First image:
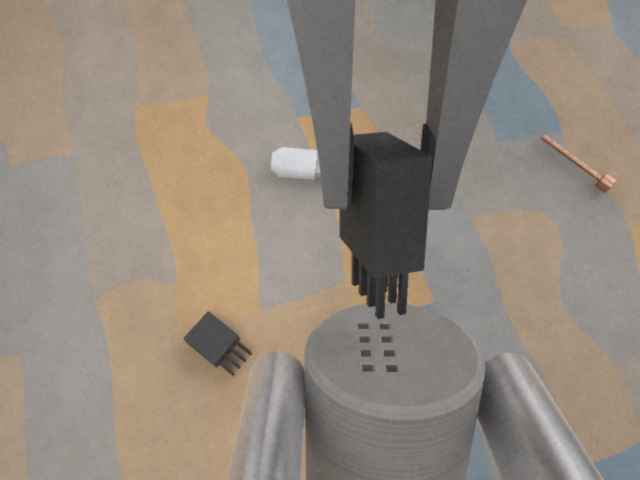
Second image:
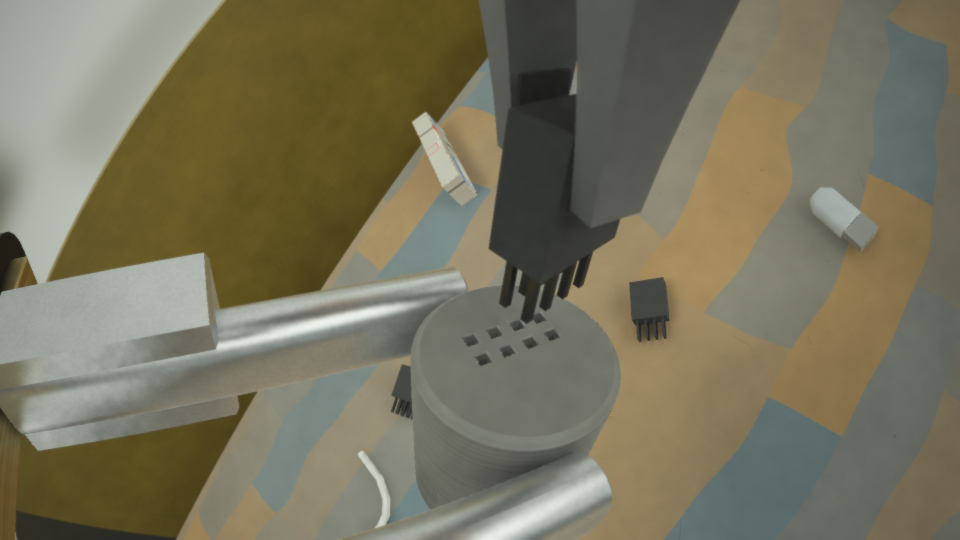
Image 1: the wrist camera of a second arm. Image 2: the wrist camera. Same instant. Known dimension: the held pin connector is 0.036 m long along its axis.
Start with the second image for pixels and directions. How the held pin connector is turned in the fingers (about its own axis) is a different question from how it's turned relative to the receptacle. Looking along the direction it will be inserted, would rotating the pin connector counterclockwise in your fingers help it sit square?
No
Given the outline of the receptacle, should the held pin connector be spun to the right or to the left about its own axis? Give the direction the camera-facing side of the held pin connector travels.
left
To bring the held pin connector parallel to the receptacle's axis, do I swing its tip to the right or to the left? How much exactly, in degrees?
1° right
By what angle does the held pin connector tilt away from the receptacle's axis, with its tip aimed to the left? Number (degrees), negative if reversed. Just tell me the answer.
1
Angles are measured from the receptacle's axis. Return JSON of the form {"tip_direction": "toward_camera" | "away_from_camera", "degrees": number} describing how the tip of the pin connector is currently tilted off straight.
{"tip_direction": "toward_camera", "degrees": 2}
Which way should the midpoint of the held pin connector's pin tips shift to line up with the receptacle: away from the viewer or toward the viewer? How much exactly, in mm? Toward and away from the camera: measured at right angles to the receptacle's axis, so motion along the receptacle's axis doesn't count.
3.2 mm toward
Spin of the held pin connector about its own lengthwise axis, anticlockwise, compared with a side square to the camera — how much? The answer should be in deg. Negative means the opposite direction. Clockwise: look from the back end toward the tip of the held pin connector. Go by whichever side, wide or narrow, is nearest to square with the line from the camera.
-31
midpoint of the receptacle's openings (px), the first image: (376, 345)
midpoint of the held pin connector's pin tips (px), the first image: (377, 297)
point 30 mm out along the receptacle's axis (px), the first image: (384, 225)
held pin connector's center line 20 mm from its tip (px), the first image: (380, 216)
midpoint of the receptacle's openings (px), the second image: (512, 336)
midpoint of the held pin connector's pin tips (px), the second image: (543, 294)
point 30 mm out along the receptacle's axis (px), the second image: (536, 204)
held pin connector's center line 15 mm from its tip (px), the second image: (559, 225)
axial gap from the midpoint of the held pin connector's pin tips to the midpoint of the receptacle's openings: 9.5 mm
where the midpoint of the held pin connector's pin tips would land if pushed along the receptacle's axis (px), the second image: (535, 329)
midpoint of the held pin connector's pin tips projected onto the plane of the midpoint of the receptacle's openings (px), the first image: (375, 331)
